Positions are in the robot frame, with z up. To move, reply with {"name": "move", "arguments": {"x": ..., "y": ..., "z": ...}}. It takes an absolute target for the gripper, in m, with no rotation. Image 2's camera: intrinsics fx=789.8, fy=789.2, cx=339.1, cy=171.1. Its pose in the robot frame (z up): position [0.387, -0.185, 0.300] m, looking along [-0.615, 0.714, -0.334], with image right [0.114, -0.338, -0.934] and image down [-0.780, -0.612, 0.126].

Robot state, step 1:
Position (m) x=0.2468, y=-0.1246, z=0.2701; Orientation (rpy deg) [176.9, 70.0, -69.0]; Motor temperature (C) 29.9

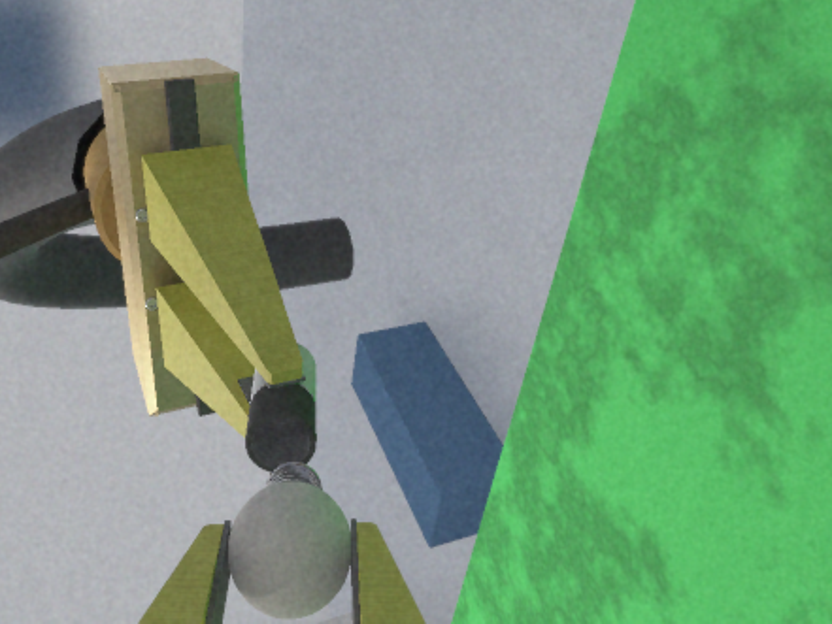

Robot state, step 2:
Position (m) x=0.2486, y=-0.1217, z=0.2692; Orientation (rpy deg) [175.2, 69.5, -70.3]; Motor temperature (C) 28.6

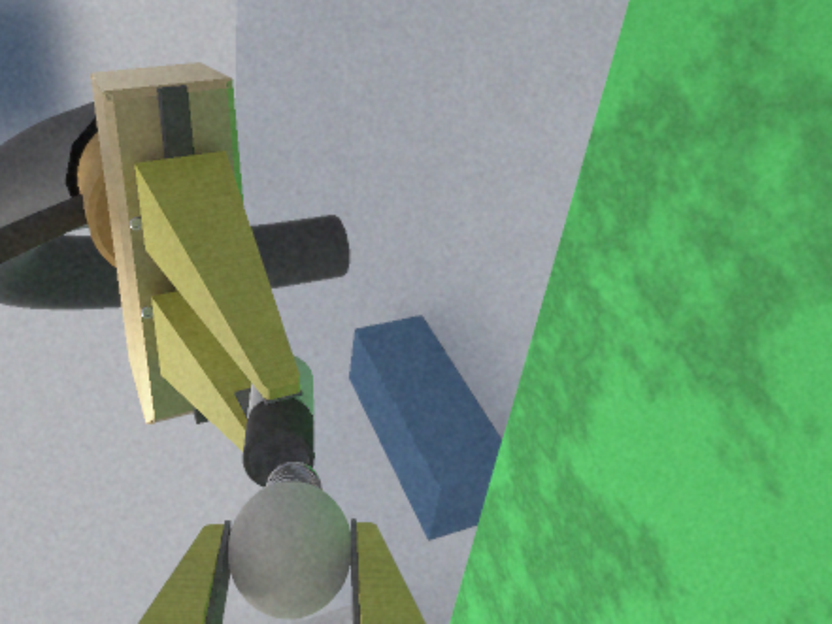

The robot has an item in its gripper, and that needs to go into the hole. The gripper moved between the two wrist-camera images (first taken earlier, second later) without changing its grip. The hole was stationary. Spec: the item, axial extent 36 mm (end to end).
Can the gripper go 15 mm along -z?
{"name": "move", "arguments": {"x": 0.2486, "y": -0.1217, "z": 0.2542}}
